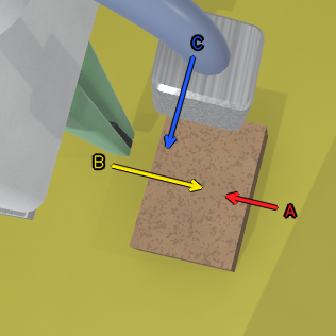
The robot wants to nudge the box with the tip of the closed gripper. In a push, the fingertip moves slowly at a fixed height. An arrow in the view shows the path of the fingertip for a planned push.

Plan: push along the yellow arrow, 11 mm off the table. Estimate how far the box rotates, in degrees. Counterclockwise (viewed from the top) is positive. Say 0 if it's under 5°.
0
